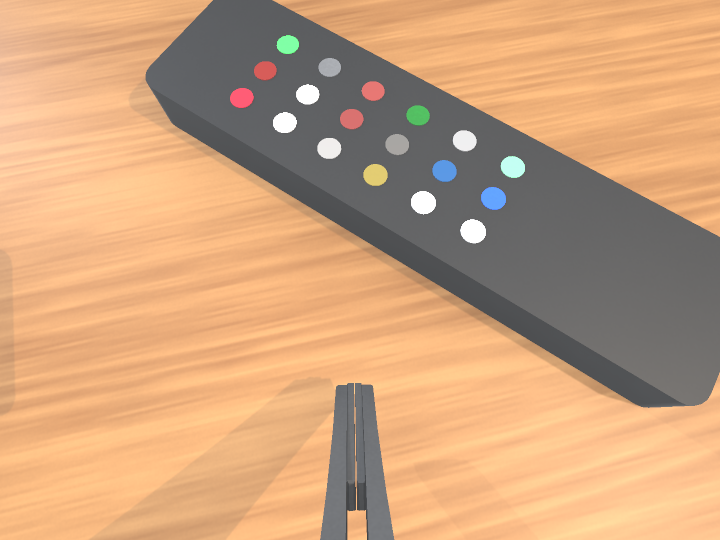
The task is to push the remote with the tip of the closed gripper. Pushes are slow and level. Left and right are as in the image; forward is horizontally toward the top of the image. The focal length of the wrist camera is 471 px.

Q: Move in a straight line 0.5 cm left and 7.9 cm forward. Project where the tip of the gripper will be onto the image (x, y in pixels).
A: [337, 130]

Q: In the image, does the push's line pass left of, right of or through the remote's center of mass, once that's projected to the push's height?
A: Left of it

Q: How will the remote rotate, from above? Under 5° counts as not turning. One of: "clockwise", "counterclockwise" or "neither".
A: clockwise

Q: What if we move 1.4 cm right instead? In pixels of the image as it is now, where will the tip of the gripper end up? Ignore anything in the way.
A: [410, 394]

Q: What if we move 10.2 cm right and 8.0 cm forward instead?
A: [682, 130]

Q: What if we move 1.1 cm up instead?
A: [354, 392]

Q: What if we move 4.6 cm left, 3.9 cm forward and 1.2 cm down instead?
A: [203, 264]
